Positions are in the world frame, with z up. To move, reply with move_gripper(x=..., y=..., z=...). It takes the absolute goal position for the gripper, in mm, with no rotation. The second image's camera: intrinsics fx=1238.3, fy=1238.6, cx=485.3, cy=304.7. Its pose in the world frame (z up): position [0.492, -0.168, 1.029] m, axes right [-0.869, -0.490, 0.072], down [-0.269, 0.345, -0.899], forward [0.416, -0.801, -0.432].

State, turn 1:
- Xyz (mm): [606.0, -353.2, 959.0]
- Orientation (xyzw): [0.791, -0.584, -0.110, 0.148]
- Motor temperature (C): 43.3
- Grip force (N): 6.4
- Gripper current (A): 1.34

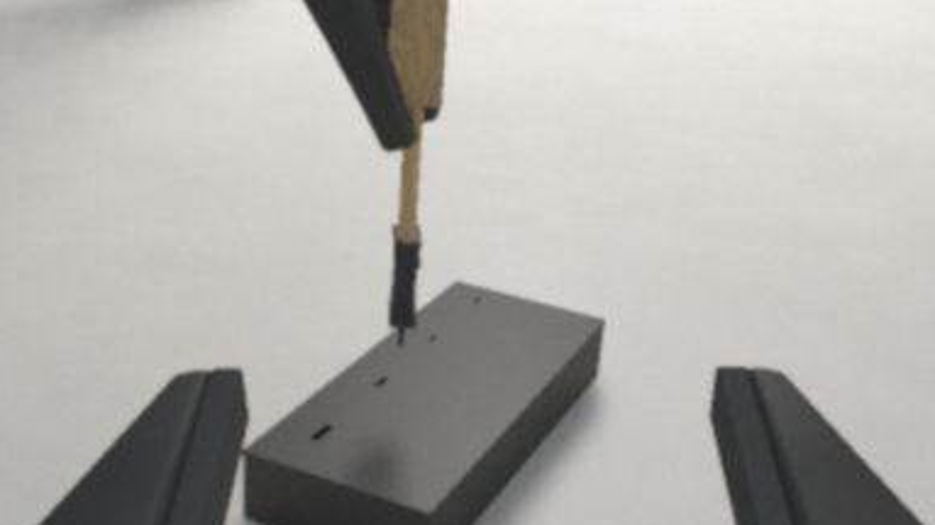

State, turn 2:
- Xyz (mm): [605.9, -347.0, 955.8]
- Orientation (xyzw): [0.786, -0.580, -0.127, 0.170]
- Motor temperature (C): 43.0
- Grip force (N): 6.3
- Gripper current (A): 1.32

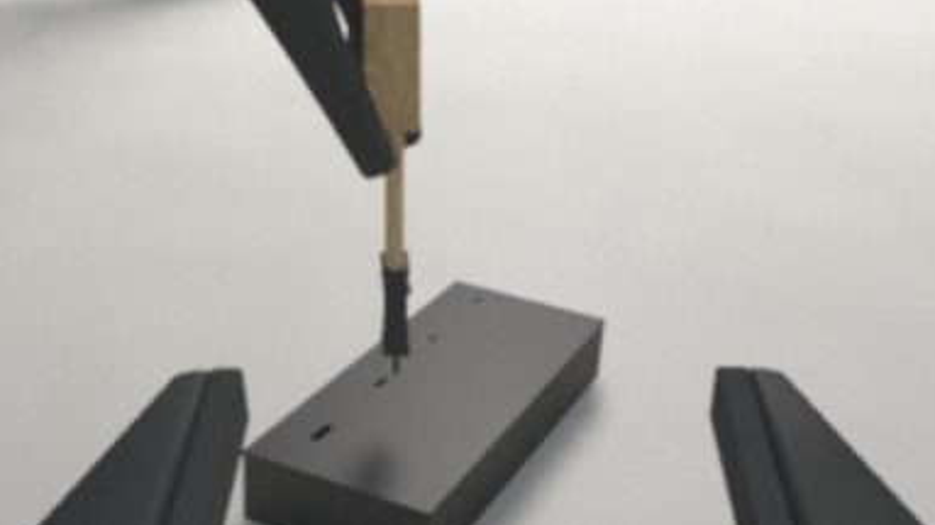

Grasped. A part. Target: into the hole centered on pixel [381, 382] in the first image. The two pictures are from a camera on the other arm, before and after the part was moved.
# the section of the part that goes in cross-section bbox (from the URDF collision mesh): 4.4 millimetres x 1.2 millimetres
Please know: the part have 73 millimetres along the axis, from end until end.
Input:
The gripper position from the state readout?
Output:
[605.9, -347.0, 955.8]
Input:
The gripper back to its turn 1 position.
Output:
move_gripper(x=606.0, y=-353.2, z=959.0)
